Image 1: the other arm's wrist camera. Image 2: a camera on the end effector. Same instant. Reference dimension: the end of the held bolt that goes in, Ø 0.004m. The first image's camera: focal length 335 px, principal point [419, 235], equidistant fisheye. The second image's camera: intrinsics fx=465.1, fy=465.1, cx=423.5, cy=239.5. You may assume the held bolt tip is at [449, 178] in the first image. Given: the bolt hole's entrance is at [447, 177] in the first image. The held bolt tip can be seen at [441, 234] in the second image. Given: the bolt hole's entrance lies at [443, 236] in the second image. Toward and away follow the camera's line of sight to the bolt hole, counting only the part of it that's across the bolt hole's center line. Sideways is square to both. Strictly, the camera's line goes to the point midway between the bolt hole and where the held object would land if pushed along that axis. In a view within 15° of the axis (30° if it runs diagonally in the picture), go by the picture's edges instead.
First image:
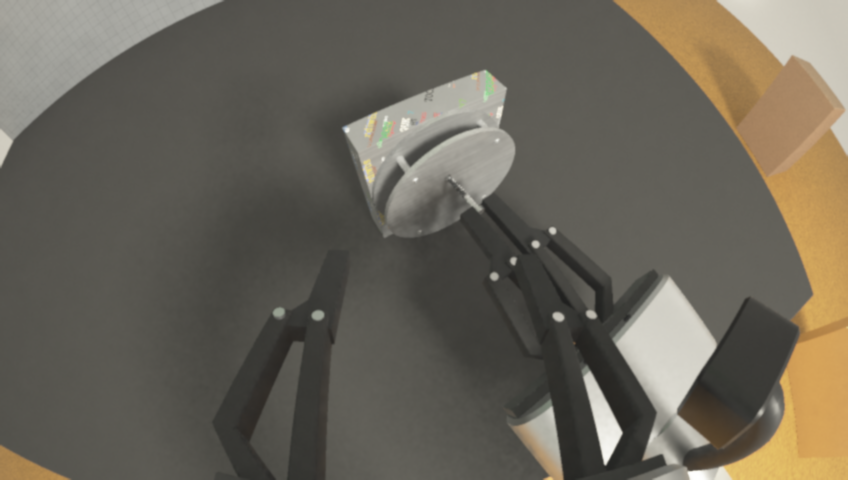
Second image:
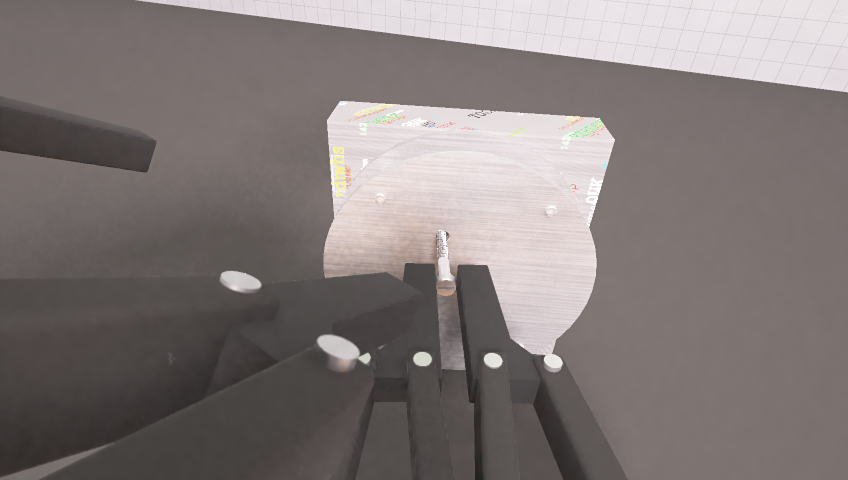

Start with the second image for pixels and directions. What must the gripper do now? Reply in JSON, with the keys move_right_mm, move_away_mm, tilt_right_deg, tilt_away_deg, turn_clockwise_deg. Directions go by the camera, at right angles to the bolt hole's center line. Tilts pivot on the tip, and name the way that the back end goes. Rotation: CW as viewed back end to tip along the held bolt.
{"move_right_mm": 0.9, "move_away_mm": 3.7, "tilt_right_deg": -5, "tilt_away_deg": 0, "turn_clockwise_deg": 0}
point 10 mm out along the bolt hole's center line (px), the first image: [455, 187]
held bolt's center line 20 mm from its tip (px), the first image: [468, 199]
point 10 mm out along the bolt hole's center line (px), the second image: [442, 251]
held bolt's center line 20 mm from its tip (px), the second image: [443, 266]
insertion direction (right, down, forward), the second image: [0.07, -0.56, 0.82]
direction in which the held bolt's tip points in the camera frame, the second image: [-0.02, -0.57, 0.82]
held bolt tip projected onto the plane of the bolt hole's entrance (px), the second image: [441, 228]
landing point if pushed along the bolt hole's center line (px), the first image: [446, 174]
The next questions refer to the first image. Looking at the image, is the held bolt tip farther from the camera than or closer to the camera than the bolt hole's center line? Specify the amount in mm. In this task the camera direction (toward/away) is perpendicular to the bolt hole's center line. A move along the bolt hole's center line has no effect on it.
3.8 mm closer
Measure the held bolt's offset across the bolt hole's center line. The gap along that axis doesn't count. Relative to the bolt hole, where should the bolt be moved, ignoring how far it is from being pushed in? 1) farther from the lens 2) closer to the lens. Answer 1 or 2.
1
